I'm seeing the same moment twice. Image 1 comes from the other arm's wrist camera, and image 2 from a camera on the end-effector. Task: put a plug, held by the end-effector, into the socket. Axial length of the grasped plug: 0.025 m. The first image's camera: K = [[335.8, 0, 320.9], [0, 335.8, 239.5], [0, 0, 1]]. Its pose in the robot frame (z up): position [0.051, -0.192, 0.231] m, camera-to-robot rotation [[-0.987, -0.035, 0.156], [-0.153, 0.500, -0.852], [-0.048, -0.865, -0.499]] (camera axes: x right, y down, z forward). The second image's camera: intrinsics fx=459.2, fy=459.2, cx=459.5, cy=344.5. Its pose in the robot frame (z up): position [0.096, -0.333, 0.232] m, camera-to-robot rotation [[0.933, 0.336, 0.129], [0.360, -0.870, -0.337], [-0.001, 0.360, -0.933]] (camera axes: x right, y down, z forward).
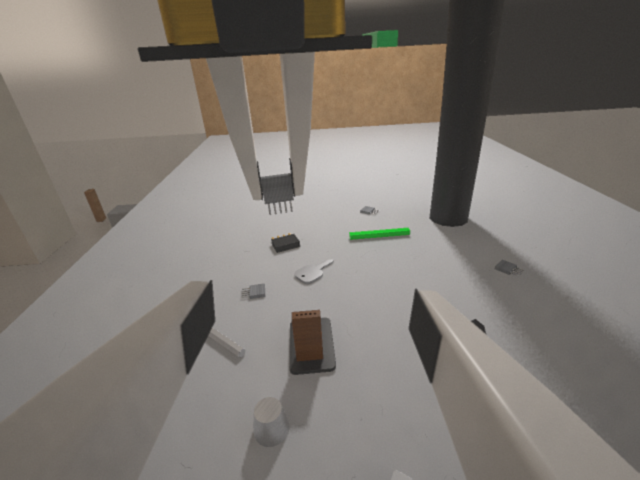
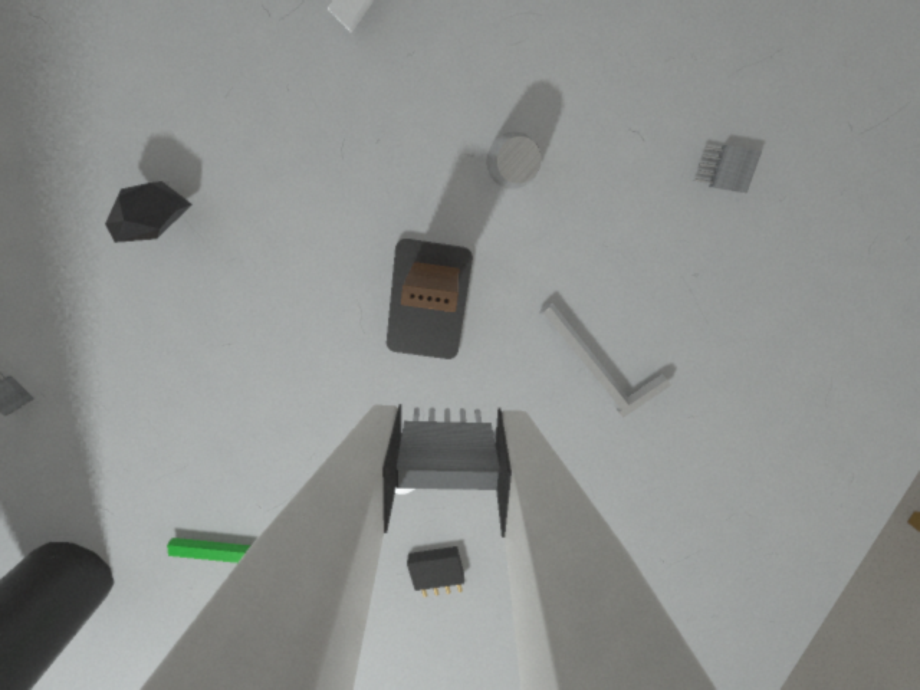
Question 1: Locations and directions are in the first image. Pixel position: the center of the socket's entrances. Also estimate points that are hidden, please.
(305, 314)

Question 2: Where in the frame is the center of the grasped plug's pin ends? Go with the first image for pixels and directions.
(281, 213)

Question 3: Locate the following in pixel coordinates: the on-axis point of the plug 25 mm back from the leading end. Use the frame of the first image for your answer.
(275, 176)

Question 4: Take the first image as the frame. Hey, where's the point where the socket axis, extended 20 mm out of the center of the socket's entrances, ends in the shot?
(303, 294)

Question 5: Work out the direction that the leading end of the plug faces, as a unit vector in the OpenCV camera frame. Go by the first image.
[0.08, 0.86, 0.50]

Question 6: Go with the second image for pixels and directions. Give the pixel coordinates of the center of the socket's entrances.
(429, 298)

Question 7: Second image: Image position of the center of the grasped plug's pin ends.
(447, 410)

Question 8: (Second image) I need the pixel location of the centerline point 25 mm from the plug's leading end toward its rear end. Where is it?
(447, 478)

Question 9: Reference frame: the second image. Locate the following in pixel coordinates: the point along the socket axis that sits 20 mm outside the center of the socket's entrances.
(426, 313)

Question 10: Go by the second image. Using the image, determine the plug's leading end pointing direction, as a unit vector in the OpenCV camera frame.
[-0.03, -0.36, 0.93]

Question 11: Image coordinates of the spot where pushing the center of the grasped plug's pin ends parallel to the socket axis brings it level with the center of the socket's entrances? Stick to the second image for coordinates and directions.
(453, 305)

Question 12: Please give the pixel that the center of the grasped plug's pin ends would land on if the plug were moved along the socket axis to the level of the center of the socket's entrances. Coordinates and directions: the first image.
(293, 314)

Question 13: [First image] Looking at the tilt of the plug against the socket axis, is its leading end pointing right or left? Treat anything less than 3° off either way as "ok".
ok

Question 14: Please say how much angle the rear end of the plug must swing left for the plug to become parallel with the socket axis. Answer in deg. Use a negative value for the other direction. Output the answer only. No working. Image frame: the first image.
-1.8

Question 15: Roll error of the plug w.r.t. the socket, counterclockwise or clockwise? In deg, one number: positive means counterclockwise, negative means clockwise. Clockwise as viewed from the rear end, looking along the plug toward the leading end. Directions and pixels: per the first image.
5.7

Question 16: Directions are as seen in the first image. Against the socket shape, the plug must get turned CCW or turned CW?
CW

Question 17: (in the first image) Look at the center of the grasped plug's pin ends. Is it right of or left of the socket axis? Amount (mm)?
left, 9.7 mm

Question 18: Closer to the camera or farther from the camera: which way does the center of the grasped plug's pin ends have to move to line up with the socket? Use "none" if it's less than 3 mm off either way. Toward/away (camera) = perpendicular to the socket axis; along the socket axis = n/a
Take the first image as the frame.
none
